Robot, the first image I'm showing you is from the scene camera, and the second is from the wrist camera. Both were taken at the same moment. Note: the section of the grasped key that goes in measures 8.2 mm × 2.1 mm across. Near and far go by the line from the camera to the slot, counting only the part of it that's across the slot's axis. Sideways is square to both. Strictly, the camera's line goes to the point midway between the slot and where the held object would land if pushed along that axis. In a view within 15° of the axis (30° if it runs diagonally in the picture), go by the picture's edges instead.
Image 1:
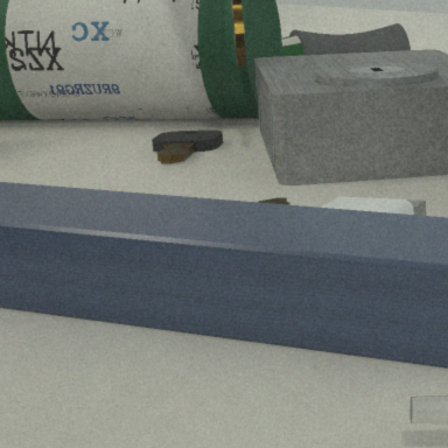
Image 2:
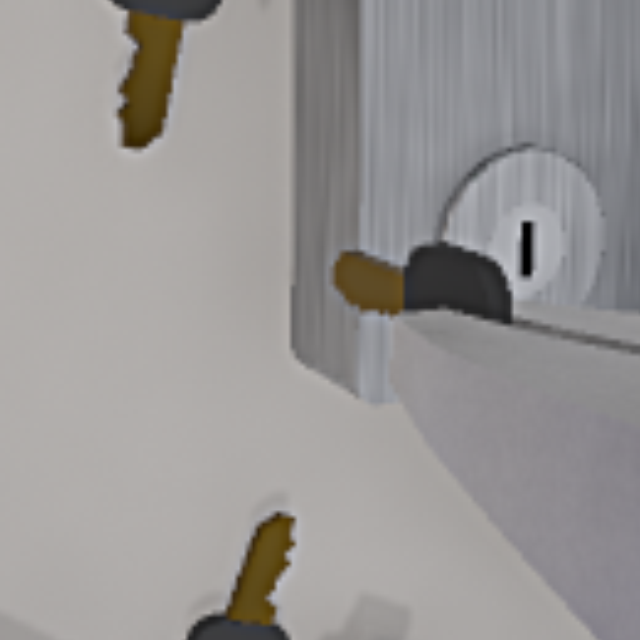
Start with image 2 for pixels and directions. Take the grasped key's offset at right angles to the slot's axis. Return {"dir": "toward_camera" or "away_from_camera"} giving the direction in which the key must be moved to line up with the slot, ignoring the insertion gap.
{"dir": "away_from_camera"}
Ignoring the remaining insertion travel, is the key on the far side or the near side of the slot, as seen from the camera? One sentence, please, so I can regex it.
It is on the near side.
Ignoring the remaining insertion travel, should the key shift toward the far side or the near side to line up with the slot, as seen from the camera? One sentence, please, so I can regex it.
It should shift toward the far side.
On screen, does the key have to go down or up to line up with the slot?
Up
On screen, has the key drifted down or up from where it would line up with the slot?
Down
